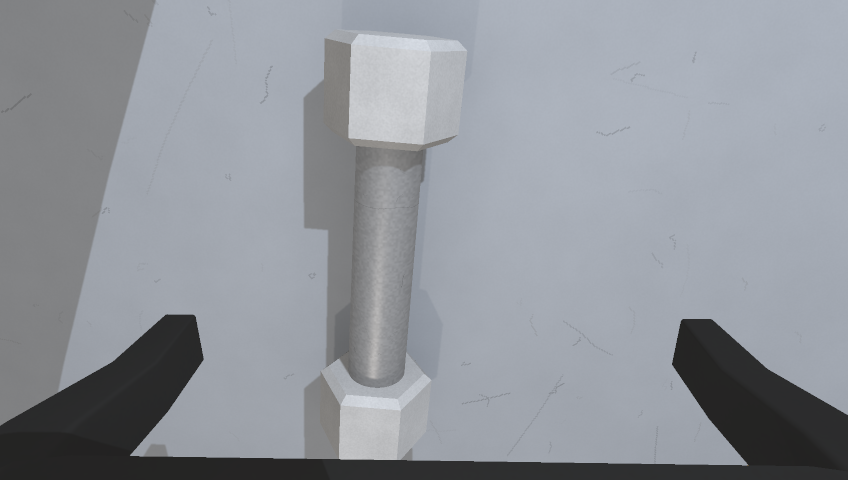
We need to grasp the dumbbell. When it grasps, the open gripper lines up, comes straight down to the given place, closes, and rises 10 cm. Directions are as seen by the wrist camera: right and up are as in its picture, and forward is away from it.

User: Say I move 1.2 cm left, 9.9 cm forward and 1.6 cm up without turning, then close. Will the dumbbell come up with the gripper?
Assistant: Yes.

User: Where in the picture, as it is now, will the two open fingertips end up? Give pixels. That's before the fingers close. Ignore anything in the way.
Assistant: (271, 253) and (528, 254)

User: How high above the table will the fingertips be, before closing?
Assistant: 1.5 cm
